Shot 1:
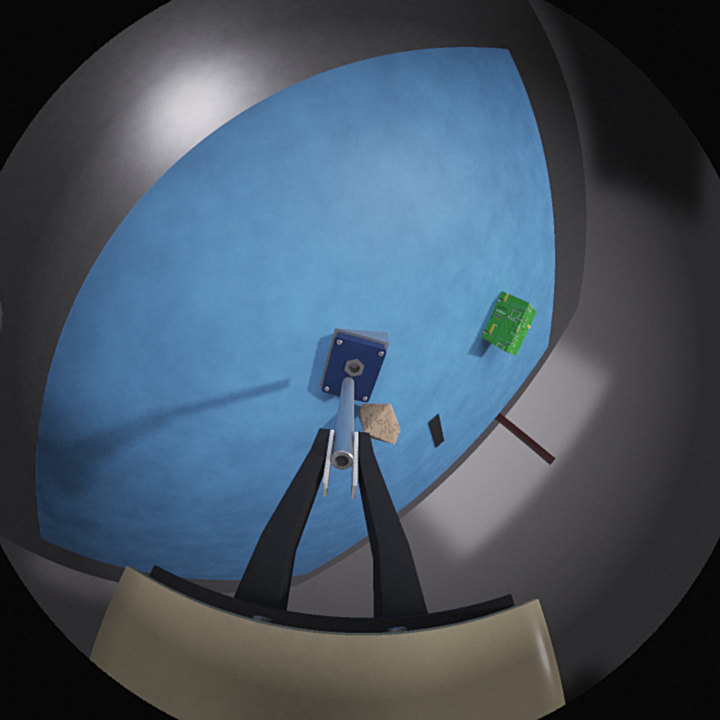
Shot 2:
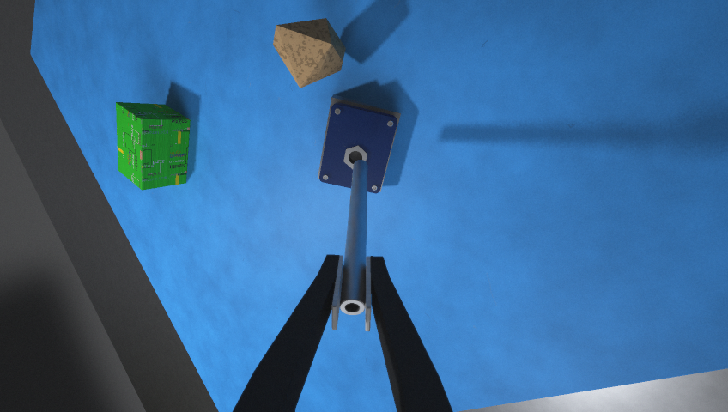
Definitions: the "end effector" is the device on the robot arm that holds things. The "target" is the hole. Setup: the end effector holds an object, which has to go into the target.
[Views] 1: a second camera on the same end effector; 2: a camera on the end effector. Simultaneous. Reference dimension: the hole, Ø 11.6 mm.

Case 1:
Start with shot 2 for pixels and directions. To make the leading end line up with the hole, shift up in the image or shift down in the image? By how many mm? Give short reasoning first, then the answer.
Leading end at (360, 166), hole at (355, 157)
Gap along the axis ≈ 30.1 mm
Pushed straight in, it lands at (361, 156)
Its miss has a component of 1.2 px up in the image
Scale that way ≈ 1.16 px/mm
Offset = 1.2 / 1.16 = 1.0 mm
=> down, 1.0 mm

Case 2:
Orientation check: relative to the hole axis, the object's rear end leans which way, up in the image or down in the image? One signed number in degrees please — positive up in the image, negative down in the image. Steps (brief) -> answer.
Leading end at (360, 166)
50 mm back along its center line: (358, 204)
If it were straight, that would be at (359, 187)
The difference has a component of 17.0 px down in the image
At about 1.52 px/mm, that's 17.0 / 1.52 = 11.2 mm
Its rear end leans asin(11.2 / 50) = 13° that way, so its leading end points up in the image
=> -13

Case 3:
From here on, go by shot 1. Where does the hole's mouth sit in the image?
(354, 367)

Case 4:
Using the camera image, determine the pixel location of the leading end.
(348, 382)

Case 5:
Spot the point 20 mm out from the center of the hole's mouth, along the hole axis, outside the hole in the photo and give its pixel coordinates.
(353, 377)

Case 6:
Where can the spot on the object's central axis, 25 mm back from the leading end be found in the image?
(347, 391)

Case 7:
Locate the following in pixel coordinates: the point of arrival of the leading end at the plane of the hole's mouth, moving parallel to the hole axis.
(349, 368)

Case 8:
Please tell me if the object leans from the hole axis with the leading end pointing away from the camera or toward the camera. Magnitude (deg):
away, 13 degrees

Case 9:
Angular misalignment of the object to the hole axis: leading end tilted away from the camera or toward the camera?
away

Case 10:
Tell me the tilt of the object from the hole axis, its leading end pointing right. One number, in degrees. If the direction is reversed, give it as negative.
0

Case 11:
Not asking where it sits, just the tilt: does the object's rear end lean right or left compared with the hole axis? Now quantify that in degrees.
0 degrees
